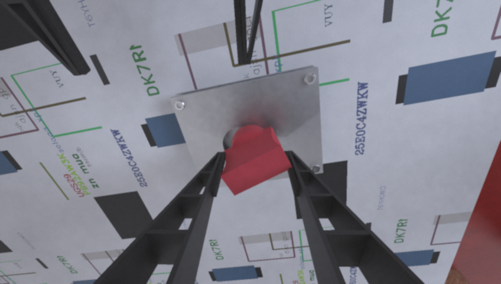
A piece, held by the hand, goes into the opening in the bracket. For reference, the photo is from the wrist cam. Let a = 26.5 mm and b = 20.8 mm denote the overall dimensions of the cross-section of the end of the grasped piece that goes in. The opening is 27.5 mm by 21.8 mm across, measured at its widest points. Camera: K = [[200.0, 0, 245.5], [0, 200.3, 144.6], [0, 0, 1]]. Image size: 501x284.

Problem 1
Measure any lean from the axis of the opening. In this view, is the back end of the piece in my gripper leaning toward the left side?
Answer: No
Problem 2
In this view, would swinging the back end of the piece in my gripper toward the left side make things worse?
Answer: No
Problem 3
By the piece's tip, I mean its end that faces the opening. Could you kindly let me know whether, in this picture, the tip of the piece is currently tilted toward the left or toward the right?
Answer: The tip is tilted toward the left.
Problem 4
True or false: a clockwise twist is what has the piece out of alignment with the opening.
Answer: False
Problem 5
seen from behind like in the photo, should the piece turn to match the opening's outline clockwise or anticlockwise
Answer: clockwise
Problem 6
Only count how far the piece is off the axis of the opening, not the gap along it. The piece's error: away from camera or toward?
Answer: Toward the camera.
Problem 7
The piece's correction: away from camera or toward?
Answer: Away from the camera.
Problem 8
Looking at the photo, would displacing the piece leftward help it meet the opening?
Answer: Yes
